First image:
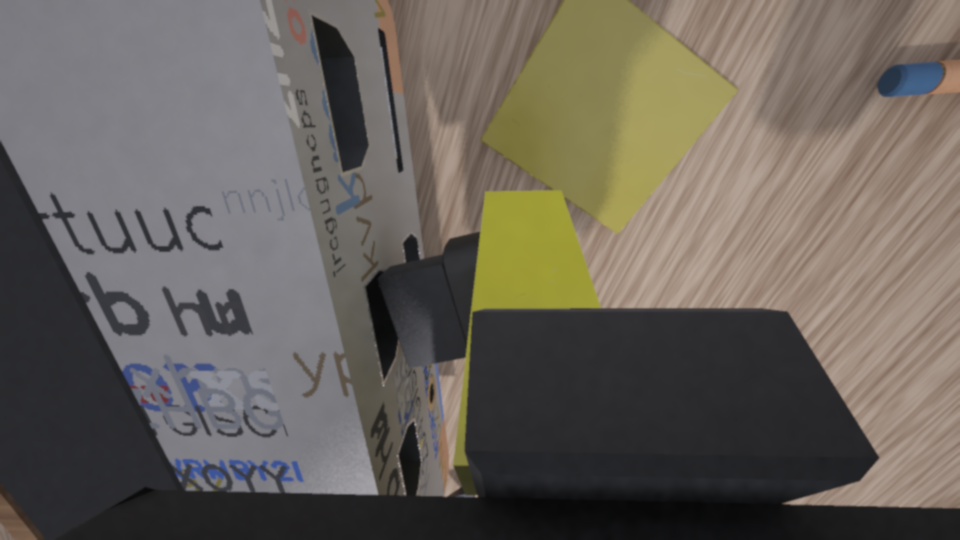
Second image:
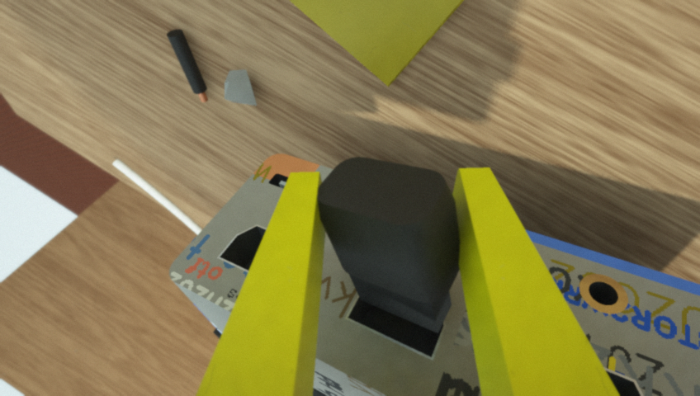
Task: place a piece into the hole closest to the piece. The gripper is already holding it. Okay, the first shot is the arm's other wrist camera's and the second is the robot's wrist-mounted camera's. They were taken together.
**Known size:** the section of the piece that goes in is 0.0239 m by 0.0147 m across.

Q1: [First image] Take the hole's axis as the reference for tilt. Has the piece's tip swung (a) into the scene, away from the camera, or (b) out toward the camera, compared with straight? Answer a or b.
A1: a

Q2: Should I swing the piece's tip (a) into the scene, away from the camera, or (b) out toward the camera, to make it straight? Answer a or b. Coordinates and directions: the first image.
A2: b

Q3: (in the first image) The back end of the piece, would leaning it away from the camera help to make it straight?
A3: Yes

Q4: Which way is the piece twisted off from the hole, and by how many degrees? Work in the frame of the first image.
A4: Clockwise, 3.8°

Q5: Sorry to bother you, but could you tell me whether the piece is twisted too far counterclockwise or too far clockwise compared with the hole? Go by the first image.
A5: Clockwise

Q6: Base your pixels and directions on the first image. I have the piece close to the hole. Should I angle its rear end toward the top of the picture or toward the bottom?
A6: Bottom

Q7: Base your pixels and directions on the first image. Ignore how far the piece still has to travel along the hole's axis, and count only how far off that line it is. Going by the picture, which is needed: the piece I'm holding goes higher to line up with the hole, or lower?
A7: lower

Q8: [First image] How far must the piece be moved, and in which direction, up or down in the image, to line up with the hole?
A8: 2 mm down

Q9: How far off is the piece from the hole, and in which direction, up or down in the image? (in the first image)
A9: 2 mm up

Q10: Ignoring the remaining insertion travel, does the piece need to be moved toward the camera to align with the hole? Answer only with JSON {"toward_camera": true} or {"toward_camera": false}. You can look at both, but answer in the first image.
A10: {"toward_camera": true}

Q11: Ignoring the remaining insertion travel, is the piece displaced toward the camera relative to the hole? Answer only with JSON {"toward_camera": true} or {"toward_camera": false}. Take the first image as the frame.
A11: {"toward_camera": false}

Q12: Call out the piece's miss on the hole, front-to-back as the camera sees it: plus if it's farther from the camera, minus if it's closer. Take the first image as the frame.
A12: +5 mm
